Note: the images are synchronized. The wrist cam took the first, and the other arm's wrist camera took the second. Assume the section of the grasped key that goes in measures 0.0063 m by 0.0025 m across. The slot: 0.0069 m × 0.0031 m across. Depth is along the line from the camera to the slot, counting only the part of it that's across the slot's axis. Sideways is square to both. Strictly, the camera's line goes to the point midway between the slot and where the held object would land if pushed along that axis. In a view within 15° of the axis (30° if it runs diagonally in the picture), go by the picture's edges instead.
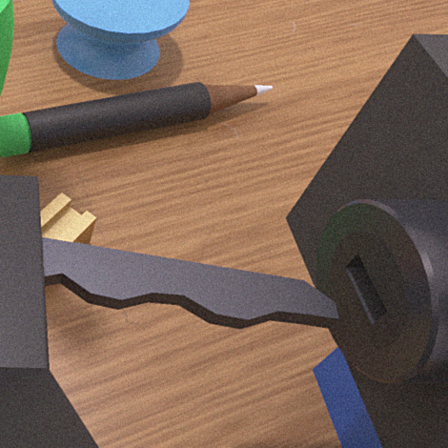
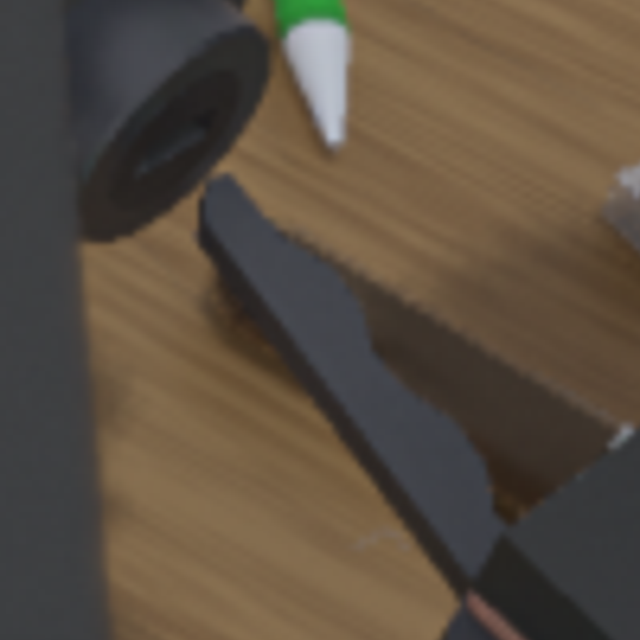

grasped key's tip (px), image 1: [332, 315]
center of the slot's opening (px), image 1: [365, 288]
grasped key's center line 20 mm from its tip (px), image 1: [148, 284]
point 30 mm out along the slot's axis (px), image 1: [90, 291]
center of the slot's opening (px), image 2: [176, 140]
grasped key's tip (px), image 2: [214, 186]
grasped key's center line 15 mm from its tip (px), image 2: [339, 352]
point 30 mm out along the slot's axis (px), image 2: [511, 444]
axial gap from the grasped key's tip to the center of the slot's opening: 3.0 mm
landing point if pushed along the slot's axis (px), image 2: [184, 159]
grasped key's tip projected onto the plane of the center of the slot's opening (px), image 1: [358, 315]
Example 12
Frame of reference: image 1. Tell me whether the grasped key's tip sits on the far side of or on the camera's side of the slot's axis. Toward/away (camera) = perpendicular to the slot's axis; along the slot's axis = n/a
far side
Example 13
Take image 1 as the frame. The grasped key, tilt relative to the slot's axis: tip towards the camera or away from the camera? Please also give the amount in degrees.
6 deg towards
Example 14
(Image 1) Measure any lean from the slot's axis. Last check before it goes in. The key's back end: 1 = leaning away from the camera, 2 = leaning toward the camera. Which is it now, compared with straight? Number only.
1
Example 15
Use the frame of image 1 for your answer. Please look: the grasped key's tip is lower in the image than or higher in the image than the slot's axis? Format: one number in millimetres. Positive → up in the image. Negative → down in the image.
-2.8
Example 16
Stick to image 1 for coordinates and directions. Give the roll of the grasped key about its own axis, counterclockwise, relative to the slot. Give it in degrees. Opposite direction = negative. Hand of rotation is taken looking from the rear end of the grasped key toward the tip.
-1
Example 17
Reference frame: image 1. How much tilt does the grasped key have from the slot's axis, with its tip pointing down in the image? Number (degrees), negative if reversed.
+10
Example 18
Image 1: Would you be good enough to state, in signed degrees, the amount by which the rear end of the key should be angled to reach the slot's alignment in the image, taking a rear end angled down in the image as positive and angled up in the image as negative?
+10°
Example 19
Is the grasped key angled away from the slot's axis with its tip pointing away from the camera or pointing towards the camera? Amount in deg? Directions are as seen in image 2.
7 deg away
